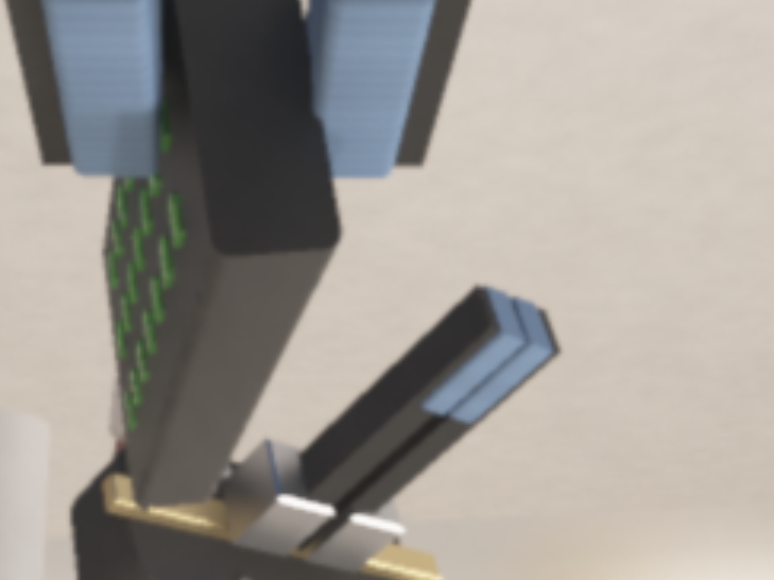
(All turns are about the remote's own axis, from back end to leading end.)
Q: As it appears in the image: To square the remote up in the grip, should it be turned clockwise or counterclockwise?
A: Clockwise

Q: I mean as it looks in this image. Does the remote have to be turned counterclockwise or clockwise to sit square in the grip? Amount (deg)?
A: 8° clockwise

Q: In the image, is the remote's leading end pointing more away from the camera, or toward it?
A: Away
